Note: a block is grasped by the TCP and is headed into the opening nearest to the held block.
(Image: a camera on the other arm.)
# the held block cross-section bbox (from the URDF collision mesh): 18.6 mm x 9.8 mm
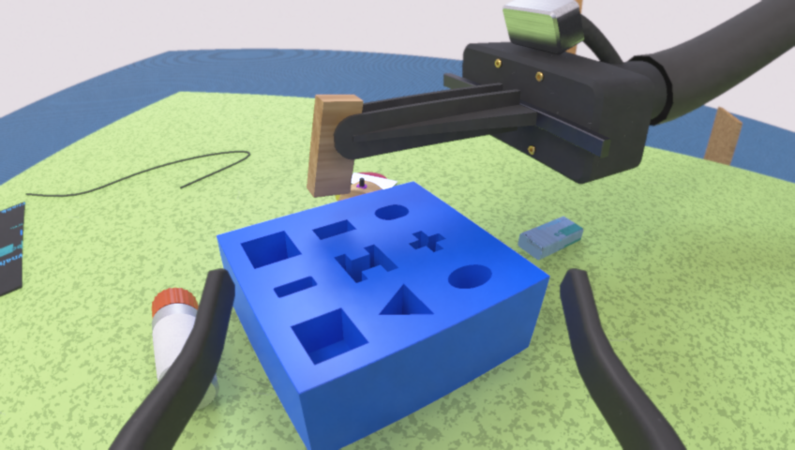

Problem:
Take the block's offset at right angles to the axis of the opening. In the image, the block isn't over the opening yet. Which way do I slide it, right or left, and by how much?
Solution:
Right, 2 mm
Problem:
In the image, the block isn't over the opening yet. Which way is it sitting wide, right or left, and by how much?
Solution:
Left, 2 mm
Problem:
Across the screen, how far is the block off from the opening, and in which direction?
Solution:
2 mm to the left
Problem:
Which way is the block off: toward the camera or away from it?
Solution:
Away from the camera, 8 mm.
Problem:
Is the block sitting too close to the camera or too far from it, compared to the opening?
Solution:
Too far
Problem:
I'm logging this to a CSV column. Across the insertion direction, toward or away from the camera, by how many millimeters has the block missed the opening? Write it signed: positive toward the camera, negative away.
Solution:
-8
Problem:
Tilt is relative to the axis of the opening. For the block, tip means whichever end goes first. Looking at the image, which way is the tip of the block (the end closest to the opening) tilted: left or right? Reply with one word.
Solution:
left
